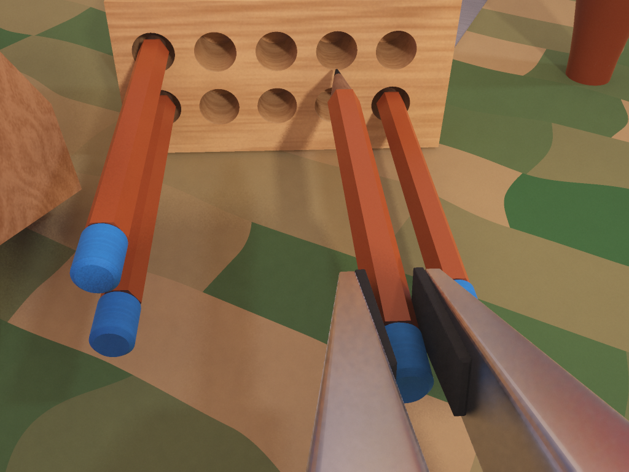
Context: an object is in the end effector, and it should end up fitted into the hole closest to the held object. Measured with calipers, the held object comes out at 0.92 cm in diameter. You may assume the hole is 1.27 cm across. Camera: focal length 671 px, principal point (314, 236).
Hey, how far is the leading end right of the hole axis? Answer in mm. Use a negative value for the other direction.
-1
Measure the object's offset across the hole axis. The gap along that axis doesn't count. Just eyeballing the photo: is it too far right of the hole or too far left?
It's too far left.
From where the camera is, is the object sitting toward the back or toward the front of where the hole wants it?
back
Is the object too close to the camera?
No.
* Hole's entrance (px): (336, 51)
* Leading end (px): (336, 70)
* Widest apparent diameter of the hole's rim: 42 px
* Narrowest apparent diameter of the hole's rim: 39 px
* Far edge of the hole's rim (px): (340, 69)
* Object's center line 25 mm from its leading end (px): (345, 110)
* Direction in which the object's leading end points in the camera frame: [-0.07, -0.63, 0.77]
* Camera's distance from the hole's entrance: 21.3 cm
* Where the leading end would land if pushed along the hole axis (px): (335, 64)
